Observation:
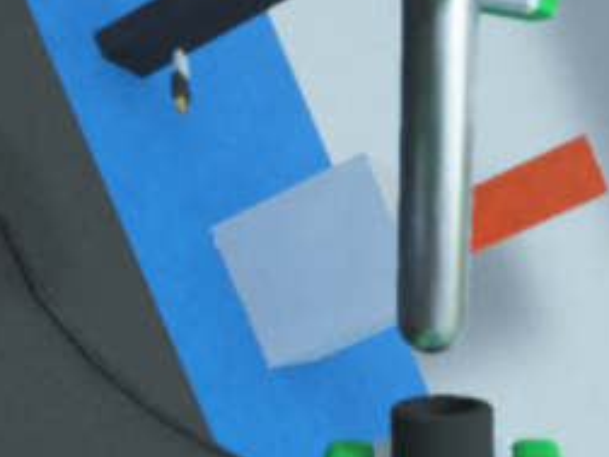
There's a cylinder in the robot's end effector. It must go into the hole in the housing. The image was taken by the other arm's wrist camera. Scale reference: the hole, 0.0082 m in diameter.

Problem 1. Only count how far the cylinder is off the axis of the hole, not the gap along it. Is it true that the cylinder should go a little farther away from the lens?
Yes

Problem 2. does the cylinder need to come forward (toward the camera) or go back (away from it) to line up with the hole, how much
back, 2.0 mm

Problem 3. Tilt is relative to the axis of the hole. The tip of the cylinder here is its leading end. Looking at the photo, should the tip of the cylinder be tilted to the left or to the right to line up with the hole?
To the right.

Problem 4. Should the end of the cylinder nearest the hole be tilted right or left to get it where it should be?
right

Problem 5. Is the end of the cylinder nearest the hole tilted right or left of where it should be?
left

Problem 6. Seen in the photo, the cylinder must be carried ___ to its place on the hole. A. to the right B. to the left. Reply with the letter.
A
